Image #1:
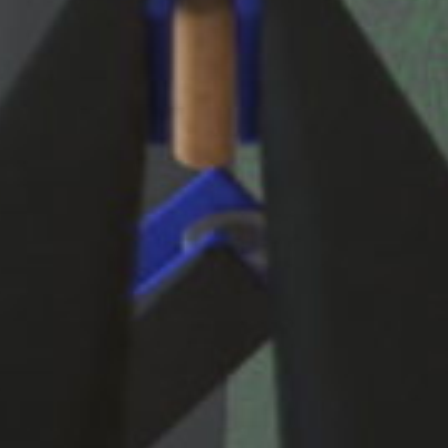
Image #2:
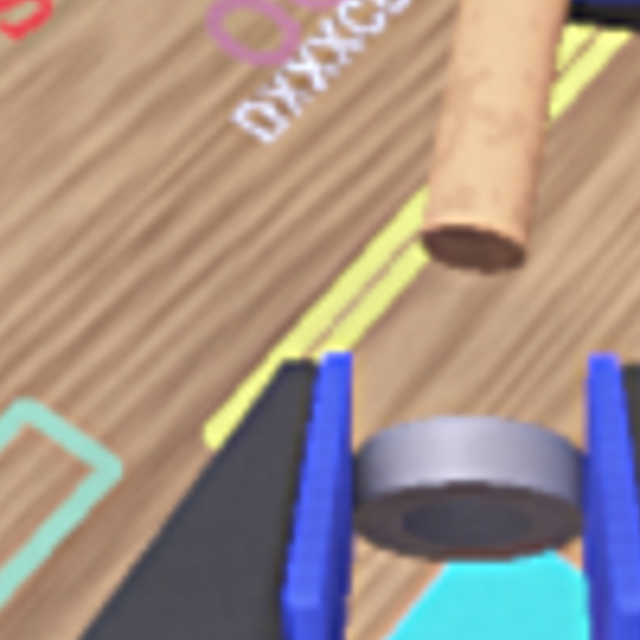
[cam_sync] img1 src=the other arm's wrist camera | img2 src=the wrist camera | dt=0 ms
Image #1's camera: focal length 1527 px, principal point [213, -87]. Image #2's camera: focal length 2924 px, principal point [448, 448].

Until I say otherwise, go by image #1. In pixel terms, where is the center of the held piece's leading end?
[240, 237]
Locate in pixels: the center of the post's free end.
[203, 152]
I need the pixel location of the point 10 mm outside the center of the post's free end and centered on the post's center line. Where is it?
[202, 220]
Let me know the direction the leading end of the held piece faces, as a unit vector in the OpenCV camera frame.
[0.01, -0.95, -0.31]
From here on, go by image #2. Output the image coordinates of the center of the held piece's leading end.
[469, 459]
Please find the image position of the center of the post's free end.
[472, 249]
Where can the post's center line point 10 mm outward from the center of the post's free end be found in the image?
[446, 404]
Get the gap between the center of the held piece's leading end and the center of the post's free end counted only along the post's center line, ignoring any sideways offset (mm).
11.3 mm
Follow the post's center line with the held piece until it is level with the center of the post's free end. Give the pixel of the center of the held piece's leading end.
[497, 285]
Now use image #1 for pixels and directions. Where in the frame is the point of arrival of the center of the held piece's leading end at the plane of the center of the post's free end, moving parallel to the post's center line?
[242, 160]
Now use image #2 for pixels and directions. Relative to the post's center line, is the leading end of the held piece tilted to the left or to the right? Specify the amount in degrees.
left, 8.2 degrees
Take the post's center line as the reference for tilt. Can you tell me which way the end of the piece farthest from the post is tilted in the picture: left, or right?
Right
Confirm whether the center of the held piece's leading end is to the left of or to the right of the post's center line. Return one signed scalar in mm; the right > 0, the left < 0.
1.8
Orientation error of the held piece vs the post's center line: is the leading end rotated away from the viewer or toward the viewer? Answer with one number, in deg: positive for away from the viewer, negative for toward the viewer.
0.8
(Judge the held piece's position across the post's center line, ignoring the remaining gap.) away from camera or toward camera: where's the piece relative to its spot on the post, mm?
away from camera, 4.5 mm
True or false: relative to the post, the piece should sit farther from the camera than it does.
False
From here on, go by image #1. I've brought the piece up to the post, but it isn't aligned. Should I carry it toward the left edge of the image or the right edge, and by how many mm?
The left edge, 4.6 mm
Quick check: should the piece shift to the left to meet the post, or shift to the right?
It should shift to the left.
